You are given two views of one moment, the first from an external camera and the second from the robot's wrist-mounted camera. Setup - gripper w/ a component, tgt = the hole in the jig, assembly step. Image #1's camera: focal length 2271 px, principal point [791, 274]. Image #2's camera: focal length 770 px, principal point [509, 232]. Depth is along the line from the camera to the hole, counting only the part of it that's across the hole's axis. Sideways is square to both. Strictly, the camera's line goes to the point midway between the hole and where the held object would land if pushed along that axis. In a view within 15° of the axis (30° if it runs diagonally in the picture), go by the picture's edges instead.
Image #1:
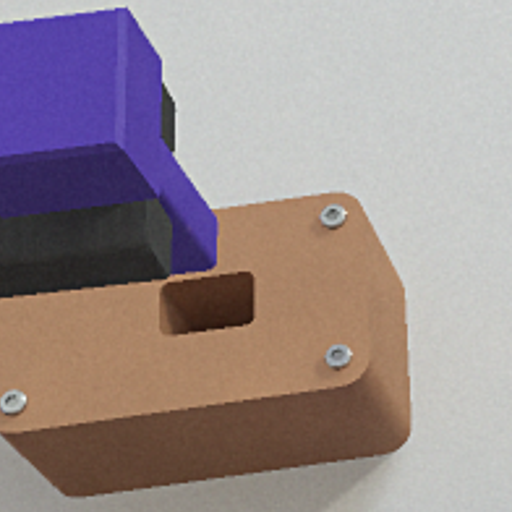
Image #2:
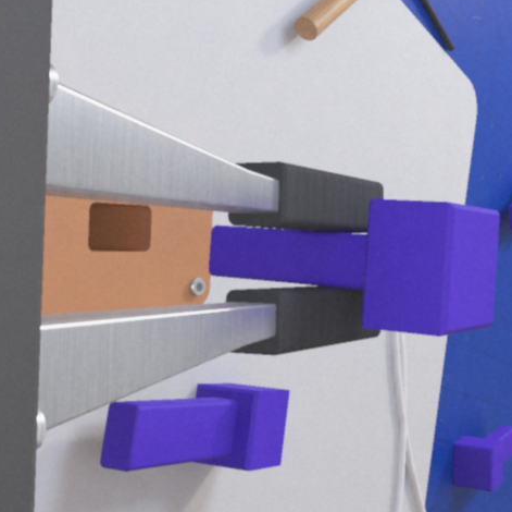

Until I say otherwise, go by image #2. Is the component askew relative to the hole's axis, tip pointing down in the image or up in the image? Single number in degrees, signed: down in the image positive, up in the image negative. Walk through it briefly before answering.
Tip at [236, 251]
50 mm back along its center line: [443, 266]
If it were straight, that would be at [444, 259]
The difference has a component of 7.3 px down in the image
At about 5.14 px/mm, that's 7.3 / 5.14 = 1.4 mm
Its rear end leans asin(1.4 / 50) = 2° that way, so its tip points up in the image
Answer: -2
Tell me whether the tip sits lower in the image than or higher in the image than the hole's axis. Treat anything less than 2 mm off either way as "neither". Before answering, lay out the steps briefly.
Tip at [236, 251], hole at [121, 227]
Gap along the axis ≈ 30.3 mm
Pushed straight in, it lands at [130, 246]
Its miss has a component of 18.6 px down in the image
Scale that way ≈ 4.36 px/mm
Offset = 18.6 / 4.36 = 4.3 mm
Answer: lower
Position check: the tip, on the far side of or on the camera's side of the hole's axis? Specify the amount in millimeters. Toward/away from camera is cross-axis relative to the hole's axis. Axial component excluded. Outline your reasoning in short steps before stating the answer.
Image #2: tip at [236, 251], hole at [121, 227]
Image #1: tip at [167, 248], hole at [207, 303]
Let g be the gap along the axis, d the offset away from image #2's camera, and s the offset downward in image #2
s ≈ 4.3 mm
In image #2 it looks 22.5 mm out along the axis: 0.68 g + 0.73 d - 0.01 s = 22.5
In image #1 it looks 11.3 mm out along the axis: 0.52 g - 0.45 d - 0.73 s = 11.3
Solving: g = 30.2 mm, d = 2.8 mm
Answer: far side, 2.8 mm
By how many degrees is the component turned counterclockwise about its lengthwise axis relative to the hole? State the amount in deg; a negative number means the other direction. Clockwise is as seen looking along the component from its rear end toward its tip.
-1
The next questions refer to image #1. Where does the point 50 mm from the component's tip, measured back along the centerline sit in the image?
[58, 106]
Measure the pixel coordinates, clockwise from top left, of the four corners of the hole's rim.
[159, 283], [254, 269], [255, 324], [159, 337]
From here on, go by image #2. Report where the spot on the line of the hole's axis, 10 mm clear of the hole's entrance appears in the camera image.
[155, 228]
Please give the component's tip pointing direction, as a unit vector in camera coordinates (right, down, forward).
[-0.93, -0.05, 0.35]
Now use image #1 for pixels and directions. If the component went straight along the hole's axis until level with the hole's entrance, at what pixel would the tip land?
[221, 323]
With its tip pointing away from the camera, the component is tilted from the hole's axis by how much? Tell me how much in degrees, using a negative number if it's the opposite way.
1
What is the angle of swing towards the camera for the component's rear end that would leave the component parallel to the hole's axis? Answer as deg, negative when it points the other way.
-1
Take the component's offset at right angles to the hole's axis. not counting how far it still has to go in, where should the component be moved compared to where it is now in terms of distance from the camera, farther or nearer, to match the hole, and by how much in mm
farther, 5.1 mm
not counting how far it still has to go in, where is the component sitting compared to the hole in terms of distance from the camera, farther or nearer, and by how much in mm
nearer, 5.1 mm
